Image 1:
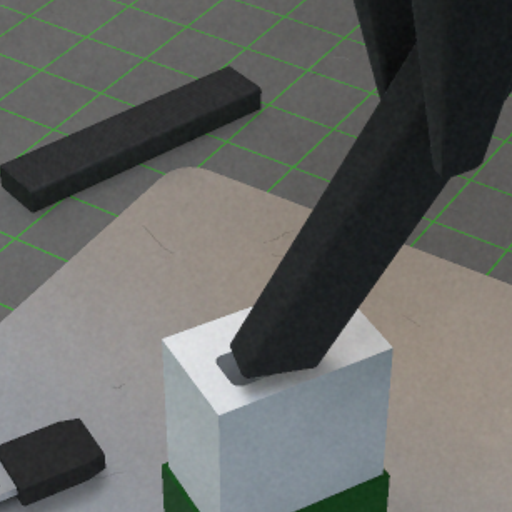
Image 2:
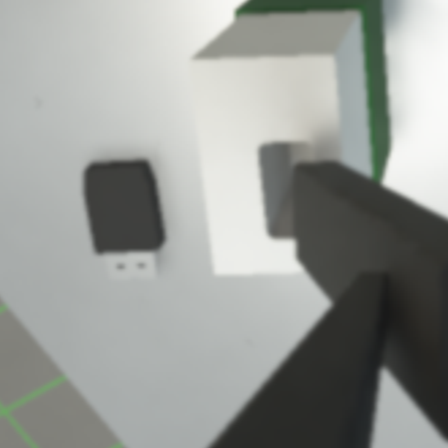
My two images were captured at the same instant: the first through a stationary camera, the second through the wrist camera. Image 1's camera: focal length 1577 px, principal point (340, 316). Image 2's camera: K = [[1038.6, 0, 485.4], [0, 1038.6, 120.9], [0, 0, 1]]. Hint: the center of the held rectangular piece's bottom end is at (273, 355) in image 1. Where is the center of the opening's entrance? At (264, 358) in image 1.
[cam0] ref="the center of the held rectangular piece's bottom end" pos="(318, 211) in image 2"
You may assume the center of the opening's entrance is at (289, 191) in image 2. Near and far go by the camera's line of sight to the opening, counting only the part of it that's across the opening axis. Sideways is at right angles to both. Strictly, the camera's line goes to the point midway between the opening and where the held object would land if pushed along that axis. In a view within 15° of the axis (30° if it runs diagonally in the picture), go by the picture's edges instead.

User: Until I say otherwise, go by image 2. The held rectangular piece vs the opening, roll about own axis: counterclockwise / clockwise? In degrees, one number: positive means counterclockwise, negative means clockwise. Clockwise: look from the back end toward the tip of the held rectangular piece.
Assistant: -4.3

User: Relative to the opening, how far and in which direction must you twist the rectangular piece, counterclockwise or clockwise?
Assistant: Twist it 4.3° counterclockwise.

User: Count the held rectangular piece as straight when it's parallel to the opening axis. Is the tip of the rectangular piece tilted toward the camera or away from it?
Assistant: away

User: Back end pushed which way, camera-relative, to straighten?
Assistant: Away from the camera.

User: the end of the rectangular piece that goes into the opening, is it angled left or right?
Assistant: left

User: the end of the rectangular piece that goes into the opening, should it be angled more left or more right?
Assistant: right

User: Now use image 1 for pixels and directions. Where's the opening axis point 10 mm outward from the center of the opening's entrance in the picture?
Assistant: (265, 326)

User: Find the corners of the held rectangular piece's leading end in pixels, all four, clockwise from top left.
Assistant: (227, 342), (303, 331), (319, 367), (242, 380)

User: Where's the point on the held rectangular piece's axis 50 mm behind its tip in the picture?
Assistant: (360, 224)

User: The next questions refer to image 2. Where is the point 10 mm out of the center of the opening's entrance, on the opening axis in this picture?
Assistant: (280, 210)

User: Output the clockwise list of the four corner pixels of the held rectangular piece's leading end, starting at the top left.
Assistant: (292, 161), (342, 159), (343, 259), (293, 263)

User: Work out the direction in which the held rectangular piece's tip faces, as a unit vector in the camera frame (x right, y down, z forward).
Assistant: [-0.33, -0.07, 0.94]

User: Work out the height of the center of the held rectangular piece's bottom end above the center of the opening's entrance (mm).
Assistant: 7.4 mm

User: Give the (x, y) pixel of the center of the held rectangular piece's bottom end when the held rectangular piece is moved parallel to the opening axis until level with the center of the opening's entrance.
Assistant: (324, 197)

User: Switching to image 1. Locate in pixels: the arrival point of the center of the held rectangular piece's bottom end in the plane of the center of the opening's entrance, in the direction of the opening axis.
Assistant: (273, 378)

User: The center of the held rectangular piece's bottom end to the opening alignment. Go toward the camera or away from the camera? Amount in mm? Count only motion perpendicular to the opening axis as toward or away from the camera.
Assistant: away, 6.9 mm

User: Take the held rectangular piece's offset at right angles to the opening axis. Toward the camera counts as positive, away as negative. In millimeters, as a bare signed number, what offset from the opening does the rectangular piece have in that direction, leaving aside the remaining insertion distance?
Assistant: 6.9
